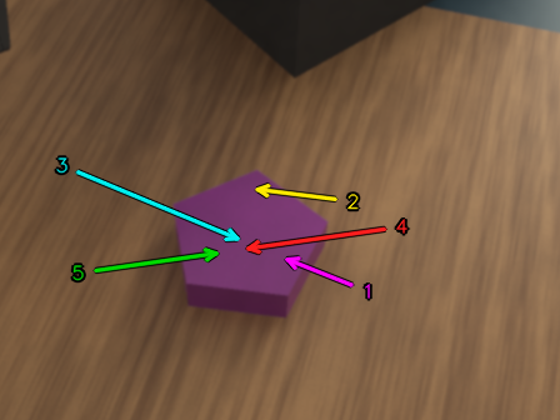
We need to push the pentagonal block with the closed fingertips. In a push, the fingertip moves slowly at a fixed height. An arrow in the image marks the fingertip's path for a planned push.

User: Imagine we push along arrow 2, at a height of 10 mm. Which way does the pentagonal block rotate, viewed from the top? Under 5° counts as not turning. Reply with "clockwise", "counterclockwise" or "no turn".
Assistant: counterclockwise
